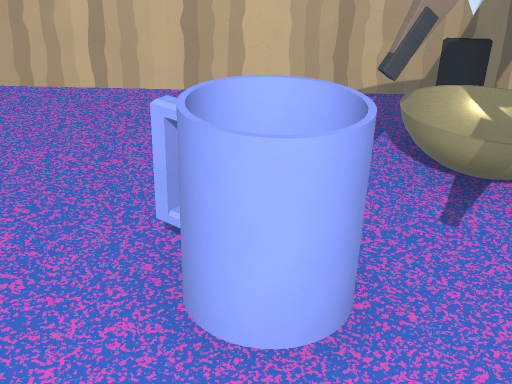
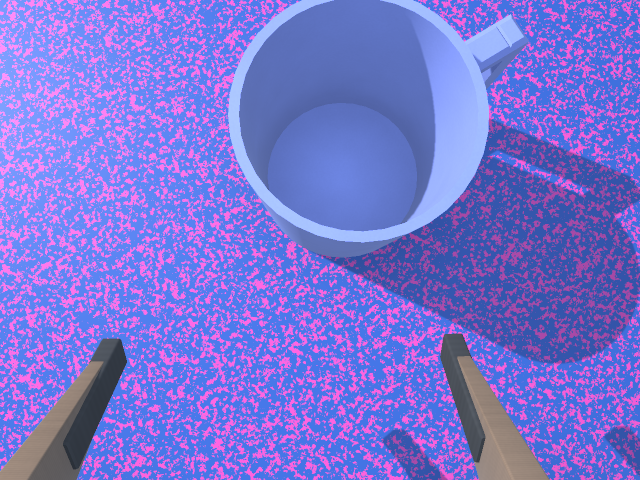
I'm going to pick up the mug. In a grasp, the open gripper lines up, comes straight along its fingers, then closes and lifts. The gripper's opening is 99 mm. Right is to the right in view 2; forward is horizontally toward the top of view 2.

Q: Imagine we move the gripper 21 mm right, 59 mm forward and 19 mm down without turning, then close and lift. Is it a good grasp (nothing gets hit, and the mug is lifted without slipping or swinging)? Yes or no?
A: Yes

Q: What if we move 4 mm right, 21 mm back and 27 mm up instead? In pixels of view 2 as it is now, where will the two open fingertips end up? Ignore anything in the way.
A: (95, 451) and (485, 444)

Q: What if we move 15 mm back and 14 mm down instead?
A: (139, 389) and (431, 385)

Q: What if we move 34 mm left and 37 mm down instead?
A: (72, 336) and (328, 333)
